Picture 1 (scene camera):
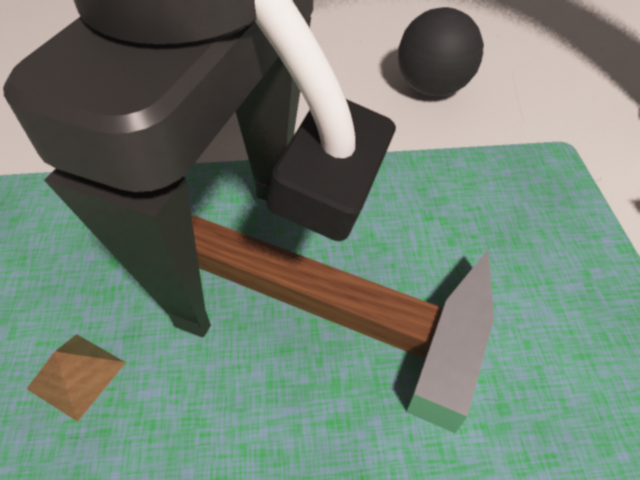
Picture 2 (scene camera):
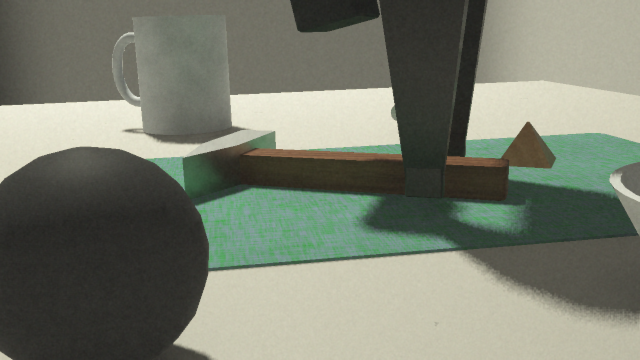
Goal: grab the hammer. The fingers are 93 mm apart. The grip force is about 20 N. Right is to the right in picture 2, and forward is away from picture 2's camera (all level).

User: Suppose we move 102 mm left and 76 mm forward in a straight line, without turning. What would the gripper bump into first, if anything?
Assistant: The hammer
